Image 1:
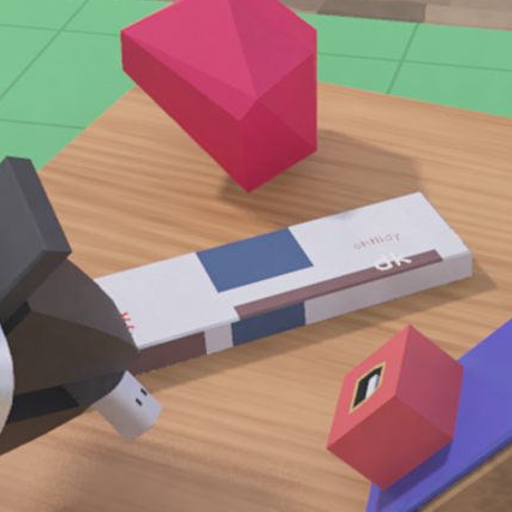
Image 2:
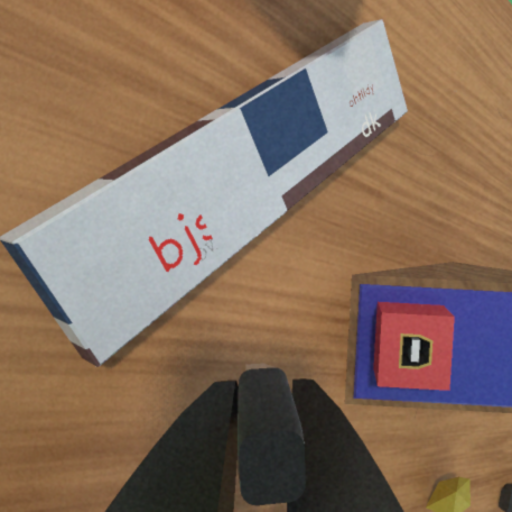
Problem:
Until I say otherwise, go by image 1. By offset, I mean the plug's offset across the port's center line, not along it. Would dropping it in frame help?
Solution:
No

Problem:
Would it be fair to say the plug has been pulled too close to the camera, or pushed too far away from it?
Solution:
pushed

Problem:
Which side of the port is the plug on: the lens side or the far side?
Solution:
the far side

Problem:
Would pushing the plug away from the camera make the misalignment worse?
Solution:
Yes

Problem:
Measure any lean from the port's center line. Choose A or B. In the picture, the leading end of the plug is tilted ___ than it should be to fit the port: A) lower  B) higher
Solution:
A

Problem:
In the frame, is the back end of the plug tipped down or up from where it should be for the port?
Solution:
up

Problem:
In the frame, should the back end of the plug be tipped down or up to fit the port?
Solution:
down

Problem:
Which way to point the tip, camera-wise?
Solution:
Toward the camera.

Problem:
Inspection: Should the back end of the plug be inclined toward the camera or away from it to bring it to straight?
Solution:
The back end should be inclined 2° away from the camera.
